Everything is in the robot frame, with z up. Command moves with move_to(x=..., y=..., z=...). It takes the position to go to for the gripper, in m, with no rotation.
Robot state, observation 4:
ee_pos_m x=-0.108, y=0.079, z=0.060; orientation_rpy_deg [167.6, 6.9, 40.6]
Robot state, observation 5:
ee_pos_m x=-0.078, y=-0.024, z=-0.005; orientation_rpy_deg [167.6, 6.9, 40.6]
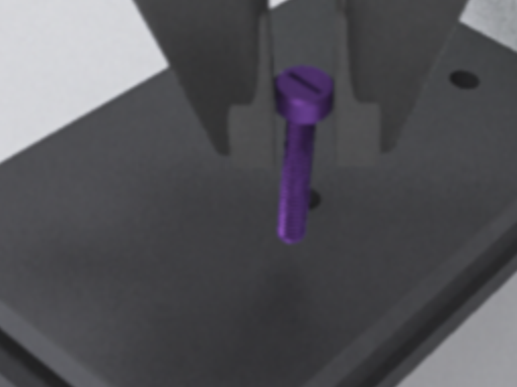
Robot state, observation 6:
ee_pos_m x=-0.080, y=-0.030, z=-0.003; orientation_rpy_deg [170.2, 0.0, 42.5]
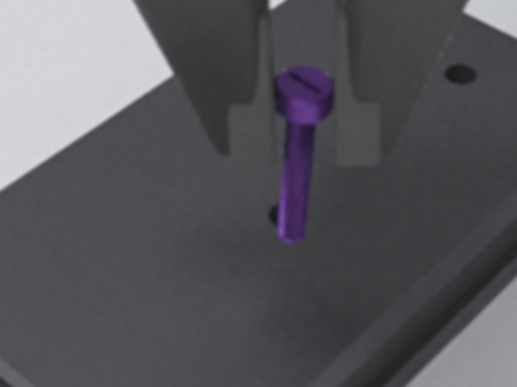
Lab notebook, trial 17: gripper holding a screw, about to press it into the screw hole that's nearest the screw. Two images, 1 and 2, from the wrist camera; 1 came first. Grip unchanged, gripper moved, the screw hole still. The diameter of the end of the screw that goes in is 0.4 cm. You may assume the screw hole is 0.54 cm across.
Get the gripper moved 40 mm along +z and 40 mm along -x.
move_to(x=-0.120, y=-0.030, z=0.037)

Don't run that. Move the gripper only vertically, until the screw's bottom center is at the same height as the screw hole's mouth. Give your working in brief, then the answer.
Now at x=-0.080, y=-0.030, z=-0.003
Move by x=0.000, y=0.000, z=-0.006
x: -0.080 + 0.000 = -0.080
y: -0.030 + 0.000 = -0.030
z: -0.003 - 0.006 = -0.009
Final answer: move_to(x=-0.080, y=-0.030, z=-0.009)

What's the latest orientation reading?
[170.2, 0.0, 42.5]
